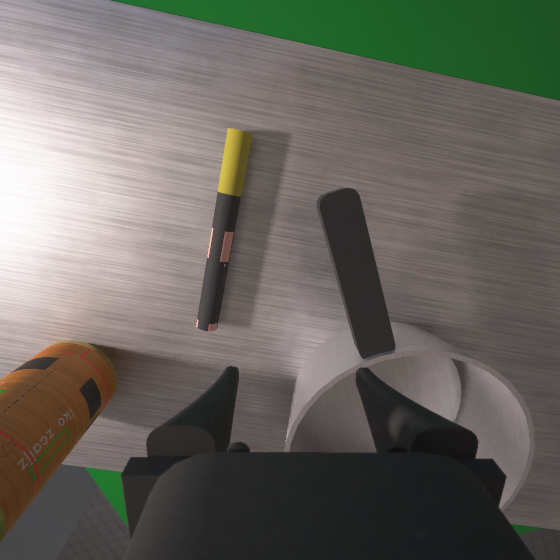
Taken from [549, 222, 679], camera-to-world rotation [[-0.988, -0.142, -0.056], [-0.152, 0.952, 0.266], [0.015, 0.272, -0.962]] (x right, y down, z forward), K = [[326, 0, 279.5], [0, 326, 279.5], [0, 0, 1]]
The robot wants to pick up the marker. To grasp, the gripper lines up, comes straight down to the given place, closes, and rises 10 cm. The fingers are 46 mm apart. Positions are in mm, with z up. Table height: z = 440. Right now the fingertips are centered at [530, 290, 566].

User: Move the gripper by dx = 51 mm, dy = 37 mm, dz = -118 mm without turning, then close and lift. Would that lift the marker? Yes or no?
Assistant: Yes

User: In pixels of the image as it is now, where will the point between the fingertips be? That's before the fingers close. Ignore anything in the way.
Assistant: [212, 324]

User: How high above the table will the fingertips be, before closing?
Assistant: 8 mm
